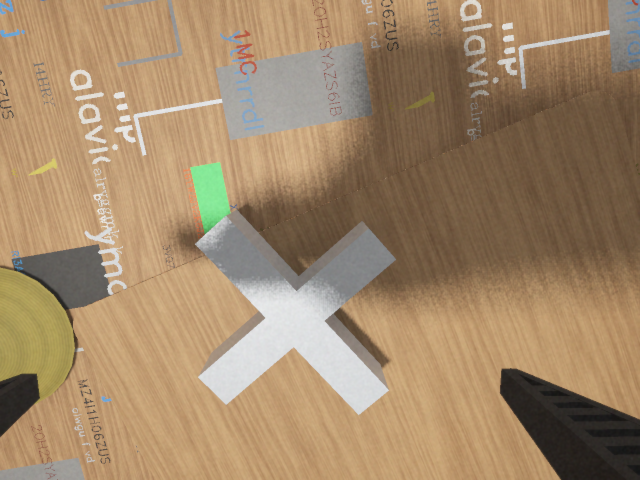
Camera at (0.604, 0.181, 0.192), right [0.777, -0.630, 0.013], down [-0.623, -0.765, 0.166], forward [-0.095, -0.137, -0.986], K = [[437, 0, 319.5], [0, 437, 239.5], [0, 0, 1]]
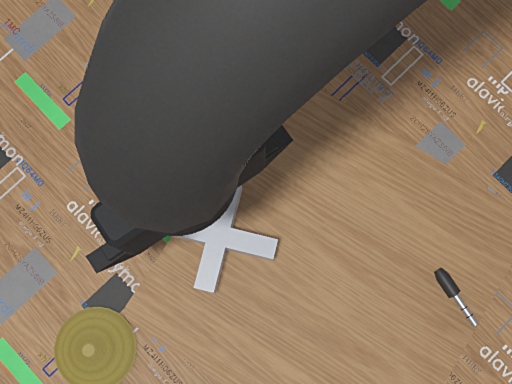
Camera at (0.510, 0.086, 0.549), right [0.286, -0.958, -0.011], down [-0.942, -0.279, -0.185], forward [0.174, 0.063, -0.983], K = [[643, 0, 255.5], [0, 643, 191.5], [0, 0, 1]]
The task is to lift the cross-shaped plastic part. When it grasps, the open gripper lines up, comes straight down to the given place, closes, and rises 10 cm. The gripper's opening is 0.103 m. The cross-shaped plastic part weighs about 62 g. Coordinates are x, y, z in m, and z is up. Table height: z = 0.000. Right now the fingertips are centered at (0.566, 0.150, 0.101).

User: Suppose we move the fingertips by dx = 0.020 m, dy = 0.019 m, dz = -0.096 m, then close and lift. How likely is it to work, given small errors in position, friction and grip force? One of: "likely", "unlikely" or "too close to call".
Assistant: unlikely

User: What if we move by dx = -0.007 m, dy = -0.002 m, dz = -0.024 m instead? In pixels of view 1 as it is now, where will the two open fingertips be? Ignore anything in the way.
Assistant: (78, 361) and (447, 357)

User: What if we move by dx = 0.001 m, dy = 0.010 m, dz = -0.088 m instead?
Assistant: (154, 262) and (400, 260)

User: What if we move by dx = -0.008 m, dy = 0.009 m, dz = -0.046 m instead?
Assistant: (88, 308) and (404, 305)

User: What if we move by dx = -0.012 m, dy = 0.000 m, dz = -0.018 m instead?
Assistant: (49, 378) and (435, 374)
